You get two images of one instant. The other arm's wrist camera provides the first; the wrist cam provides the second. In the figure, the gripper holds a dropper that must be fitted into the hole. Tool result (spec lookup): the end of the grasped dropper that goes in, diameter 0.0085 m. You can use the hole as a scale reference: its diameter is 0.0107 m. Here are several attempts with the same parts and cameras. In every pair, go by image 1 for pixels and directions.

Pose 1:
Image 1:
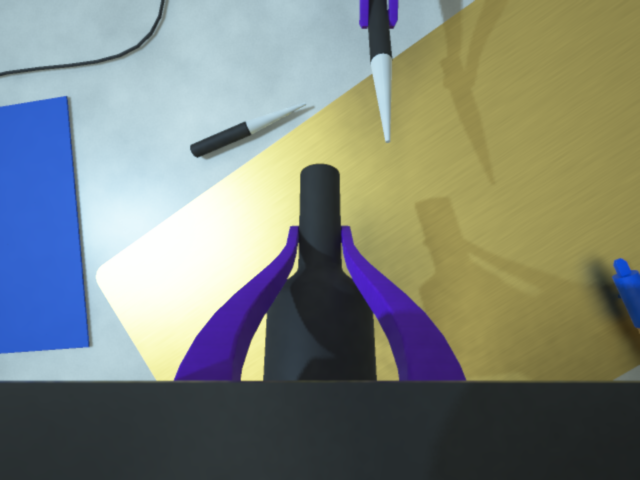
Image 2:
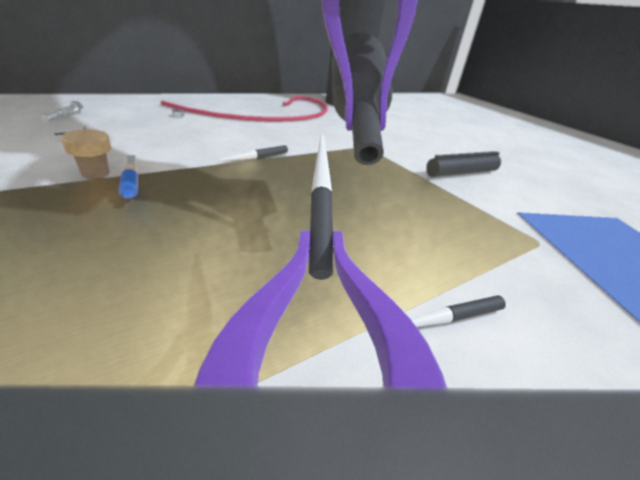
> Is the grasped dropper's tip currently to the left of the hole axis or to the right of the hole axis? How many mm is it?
right, 26 mm

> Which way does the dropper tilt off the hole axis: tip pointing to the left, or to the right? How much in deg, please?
0 deg

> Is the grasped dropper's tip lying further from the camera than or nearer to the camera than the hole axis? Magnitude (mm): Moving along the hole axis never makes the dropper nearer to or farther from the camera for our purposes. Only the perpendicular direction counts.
nearer, 12 mm

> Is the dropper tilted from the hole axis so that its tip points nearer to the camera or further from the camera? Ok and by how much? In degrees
0 deg
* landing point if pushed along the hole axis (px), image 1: (388, 152)
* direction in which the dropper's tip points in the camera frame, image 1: [0.00, 0.94, -0.34]

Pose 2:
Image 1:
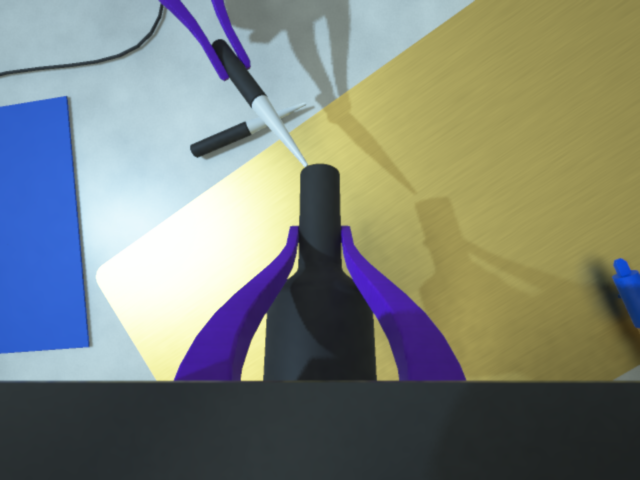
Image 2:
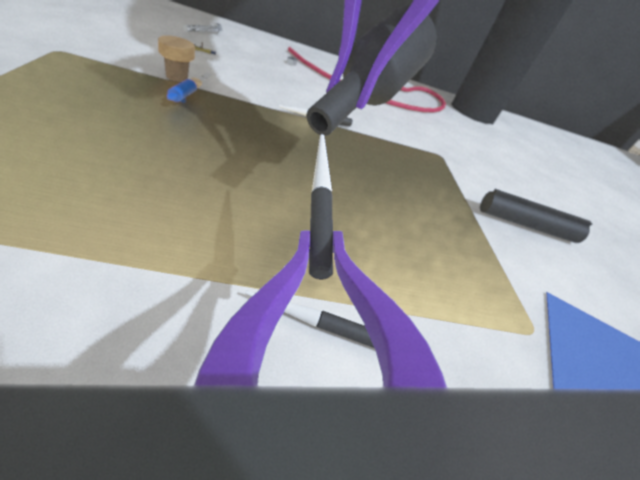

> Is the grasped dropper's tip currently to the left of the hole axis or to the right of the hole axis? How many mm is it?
left, 5 mm

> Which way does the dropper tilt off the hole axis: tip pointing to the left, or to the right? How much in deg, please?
right, 34 deg

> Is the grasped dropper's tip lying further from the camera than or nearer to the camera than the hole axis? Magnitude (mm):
further, 3 mm

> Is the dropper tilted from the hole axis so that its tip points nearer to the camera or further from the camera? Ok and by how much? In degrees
further, 1 deg
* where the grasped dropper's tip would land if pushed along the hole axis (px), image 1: (306, 177)
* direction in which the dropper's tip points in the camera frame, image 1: [0.56, 0.79, -0.26]

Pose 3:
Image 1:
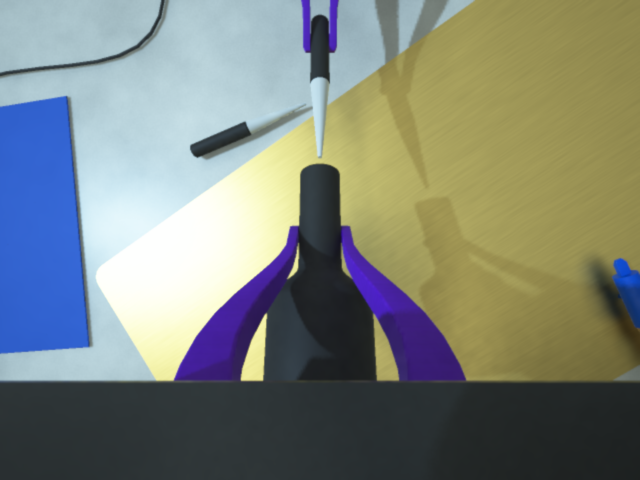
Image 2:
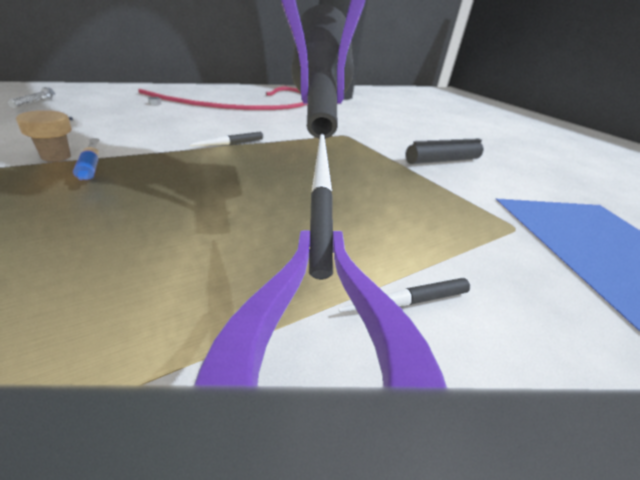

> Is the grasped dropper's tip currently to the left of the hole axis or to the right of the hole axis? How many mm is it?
0 mm

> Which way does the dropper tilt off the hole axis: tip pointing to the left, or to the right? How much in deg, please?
0 deg

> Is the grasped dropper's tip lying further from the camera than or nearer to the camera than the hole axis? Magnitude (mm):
0 mm

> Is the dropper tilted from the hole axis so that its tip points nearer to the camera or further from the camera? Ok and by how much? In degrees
0 deg
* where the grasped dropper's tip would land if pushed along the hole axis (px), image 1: (319, 173)
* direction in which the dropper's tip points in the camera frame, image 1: [0.00, 0.94, -0.34]
